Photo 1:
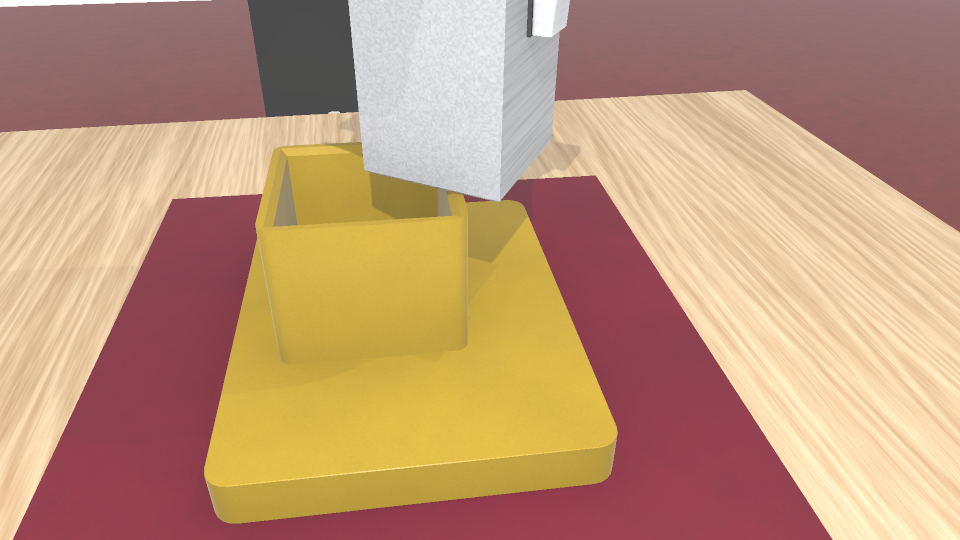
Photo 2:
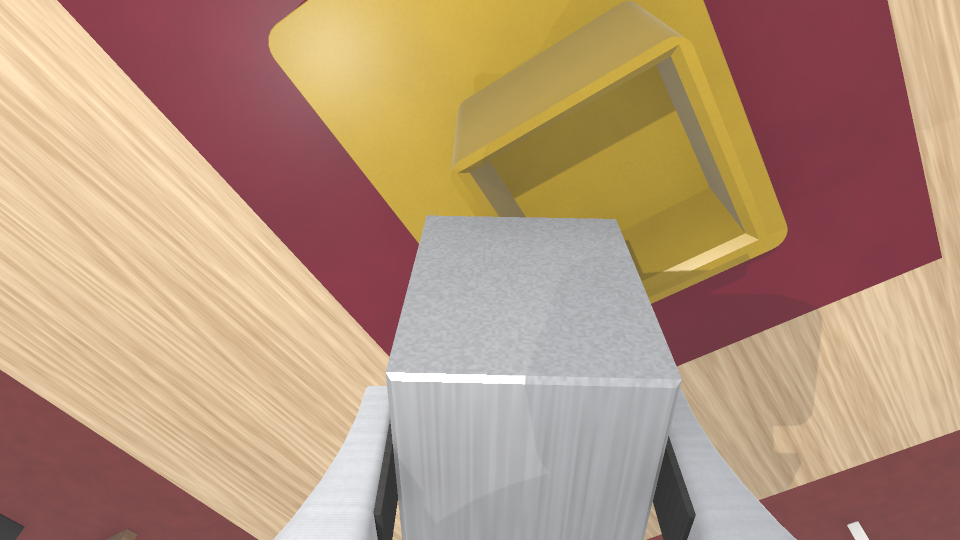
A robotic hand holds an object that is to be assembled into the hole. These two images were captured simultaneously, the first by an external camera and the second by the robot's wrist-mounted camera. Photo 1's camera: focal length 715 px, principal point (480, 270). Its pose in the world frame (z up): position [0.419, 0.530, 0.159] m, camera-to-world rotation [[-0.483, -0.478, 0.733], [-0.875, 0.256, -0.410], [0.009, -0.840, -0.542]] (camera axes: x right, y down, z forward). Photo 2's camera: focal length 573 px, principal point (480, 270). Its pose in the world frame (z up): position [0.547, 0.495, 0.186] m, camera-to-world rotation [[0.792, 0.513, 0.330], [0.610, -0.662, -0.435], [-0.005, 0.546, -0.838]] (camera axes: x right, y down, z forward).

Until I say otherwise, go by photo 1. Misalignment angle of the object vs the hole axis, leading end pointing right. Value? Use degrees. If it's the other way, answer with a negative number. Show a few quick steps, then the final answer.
Leading end at (461, 156)
30 mm back along its center line: (461, 64)
If it were straight, that would be at (461, 62)
The difference has a component of 0.3 px left
At about 3.37 px/mm, that's 0.3 / 3.37 = 0.1 mm
Its tail end leans asin(0.1 / 30) = 0° that way
=> 0
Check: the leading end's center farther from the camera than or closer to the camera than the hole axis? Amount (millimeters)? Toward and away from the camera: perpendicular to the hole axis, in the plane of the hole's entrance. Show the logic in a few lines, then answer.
Photo 1: leading end at (461, 156), hole at (362, 179)
Photo 2: leading end at (517, 294), hole at (613, 207)
Let g be the gap along the axis, d the offset away from photo 1's camera, and s the offset to the right in photo 1
s ≈ 31.1 mm
In photo 1 it looks 5.0 mm out along the axis: 0.9 g + 0.43 d - 0.03 s = 5.0
In photo 2 it looks 11.1 mm out along the axis: 0.49 g + 0.87 d + 0.04 s = 11.1
Solving: g = 1.6 mm, d = 10.4 mm
=> farther, 10.4 mm
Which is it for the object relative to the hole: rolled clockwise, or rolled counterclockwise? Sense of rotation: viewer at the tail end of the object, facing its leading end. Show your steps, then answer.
Across its leading end, its midline runs from (402, 143) to (524, 170)
Matched to the hole, that would run from (394, 160) to (527, 152)
So it's rolled about 32° clockwise
=> clockwise
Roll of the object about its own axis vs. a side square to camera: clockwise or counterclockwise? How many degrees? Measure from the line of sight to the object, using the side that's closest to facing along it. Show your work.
Across its leading end, its midline runs from (402, 143) to (524, 170)
Square to the camera, that would run from (394, 156) to (528, 156)
So it's rolled about 25° clockwise
=> clockwise, 25°
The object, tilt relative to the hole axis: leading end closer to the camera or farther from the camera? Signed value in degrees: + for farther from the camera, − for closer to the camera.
3
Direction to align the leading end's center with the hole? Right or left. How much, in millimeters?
left, 31.1 mm
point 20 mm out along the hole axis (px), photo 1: (357, 116)
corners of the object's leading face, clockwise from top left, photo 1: (368, 171), (432, 119), (547, 142), (497, 202)
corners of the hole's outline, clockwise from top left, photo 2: (469, 176), (673, 58), (748, 237), (567, 320)
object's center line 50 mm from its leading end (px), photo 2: (524, 442)
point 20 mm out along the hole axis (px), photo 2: (631, 251)
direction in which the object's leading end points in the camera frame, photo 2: [0.03, -0.50, 0.86]
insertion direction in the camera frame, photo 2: [0.00, -0.55, 0.84]
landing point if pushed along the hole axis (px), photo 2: (516, 290)
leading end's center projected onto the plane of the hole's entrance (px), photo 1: (461, 161)
